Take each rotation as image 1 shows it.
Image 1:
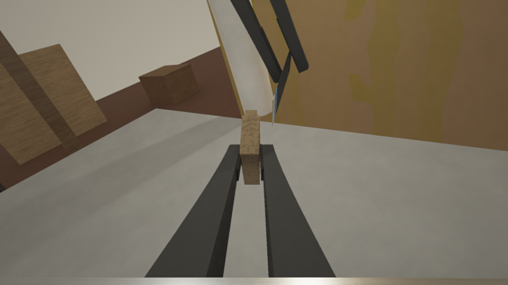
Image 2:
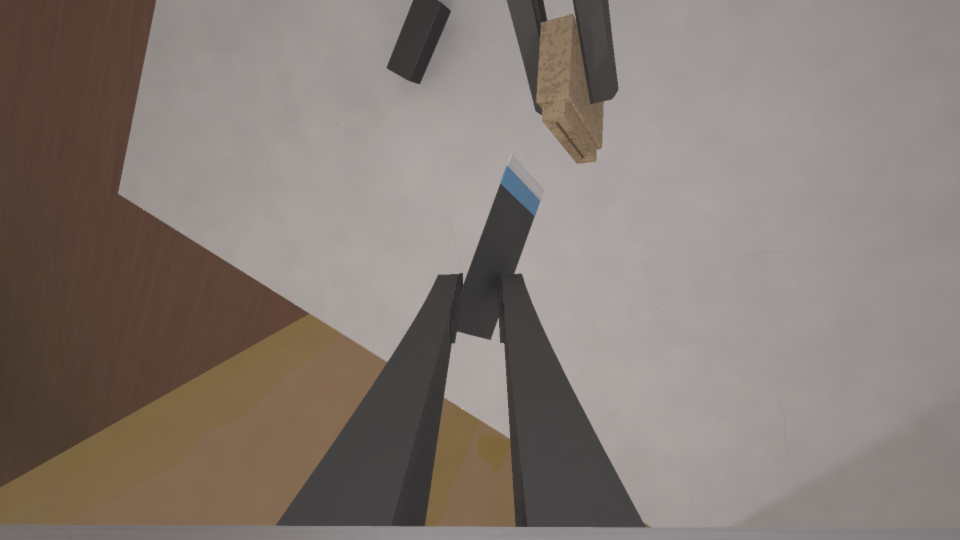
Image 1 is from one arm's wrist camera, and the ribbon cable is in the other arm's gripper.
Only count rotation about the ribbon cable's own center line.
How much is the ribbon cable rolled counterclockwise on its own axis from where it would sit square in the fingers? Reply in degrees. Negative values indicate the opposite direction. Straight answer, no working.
-28

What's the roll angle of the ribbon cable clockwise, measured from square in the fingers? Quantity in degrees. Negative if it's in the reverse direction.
28
